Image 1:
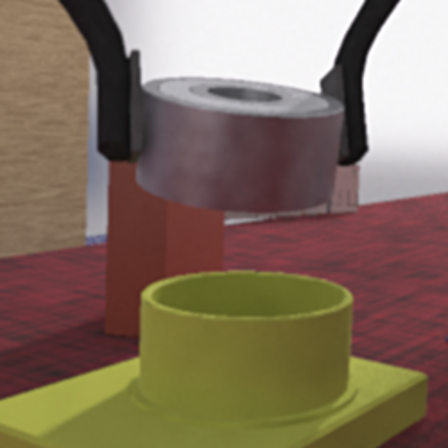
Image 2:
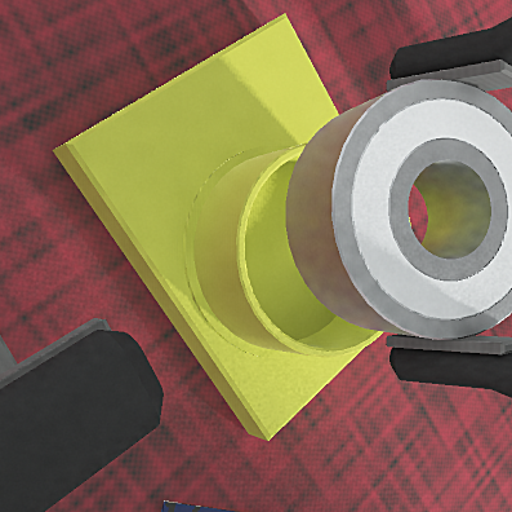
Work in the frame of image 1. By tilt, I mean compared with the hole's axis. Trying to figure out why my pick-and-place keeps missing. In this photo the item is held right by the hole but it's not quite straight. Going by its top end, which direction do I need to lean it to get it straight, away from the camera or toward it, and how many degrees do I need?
Away from the camera, 10°
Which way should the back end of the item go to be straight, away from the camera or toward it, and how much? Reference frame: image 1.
Away from the camera, 10 degrees.
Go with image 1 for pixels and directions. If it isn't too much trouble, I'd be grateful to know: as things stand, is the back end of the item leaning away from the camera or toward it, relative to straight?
Toward
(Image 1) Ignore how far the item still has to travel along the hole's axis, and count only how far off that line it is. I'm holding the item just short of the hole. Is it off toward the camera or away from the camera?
It's off toward the camera.
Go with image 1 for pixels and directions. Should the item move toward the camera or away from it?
away
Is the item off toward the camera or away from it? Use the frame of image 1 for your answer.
toward
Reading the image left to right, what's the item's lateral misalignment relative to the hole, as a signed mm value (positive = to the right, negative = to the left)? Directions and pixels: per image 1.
-3.4 mm
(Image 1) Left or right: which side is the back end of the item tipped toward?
Right
